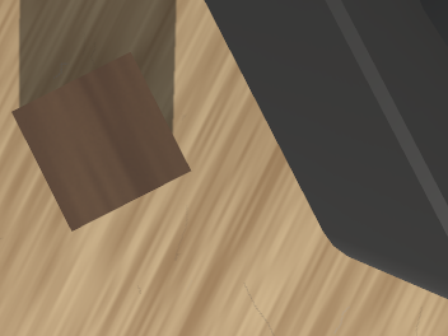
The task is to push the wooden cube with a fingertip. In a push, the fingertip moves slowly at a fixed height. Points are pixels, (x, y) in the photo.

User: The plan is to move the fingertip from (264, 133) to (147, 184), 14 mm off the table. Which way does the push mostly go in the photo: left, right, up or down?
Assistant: left

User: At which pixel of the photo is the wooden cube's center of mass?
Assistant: (98, 140)

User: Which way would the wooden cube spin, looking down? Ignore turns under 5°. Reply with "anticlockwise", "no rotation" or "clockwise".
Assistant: clockwise
